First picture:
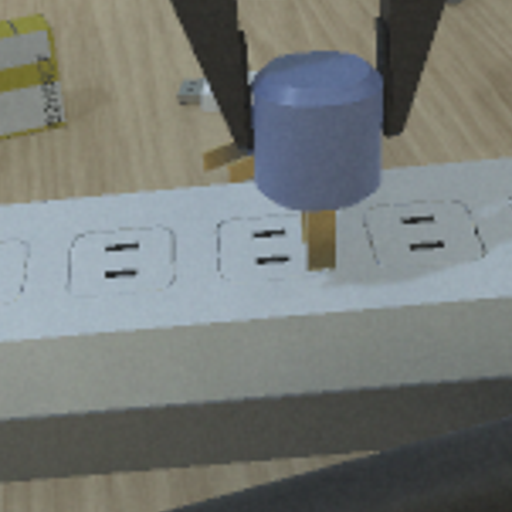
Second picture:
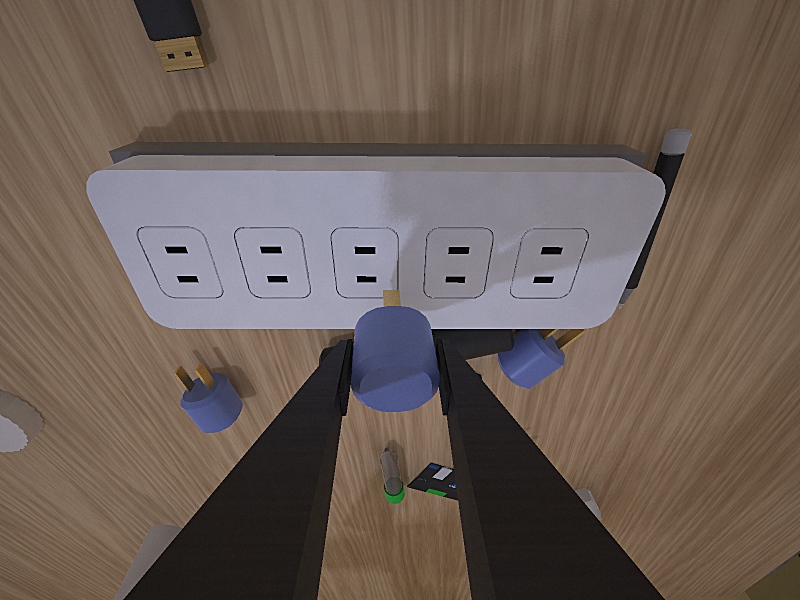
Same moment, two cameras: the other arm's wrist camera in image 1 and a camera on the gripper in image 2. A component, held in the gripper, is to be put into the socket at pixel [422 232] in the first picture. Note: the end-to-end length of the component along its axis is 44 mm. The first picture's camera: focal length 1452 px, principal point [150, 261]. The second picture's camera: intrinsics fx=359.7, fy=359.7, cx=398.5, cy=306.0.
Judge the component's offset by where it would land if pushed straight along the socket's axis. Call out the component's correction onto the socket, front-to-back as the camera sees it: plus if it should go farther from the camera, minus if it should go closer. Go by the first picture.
+17.8 mm

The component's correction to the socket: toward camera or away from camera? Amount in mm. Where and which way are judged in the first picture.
Away from camera, 17.8 mm.

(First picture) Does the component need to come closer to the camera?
No.

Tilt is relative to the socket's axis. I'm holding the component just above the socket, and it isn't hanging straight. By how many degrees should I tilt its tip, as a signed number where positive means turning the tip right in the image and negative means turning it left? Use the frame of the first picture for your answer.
2°

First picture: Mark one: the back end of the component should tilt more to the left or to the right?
left

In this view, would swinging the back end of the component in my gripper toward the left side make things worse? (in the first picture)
No

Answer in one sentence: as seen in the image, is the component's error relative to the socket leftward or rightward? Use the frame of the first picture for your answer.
Its error is leftward.

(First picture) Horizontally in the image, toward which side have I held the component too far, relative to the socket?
The left.

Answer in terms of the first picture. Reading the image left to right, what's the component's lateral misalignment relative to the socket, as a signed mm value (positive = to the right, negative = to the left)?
-23.4 mm
